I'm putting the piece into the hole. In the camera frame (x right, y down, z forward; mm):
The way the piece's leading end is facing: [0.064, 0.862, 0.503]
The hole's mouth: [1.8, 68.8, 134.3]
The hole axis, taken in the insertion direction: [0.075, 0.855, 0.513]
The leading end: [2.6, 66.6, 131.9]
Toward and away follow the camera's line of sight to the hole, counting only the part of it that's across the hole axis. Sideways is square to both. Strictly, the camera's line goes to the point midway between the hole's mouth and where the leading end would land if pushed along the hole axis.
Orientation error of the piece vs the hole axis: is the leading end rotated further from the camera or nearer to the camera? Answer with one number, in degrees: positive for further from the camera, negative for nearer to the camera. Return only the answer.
-1
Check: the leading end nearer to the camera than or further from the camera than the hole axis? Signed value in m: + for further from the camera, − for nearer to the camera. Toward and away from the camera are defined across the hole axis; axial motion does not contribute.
-0.0010
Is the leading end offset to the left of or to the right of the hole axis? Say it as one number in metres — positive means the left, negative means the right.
-0.0009
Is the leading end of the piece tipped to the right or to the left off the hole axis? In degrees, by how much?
Left, 1°
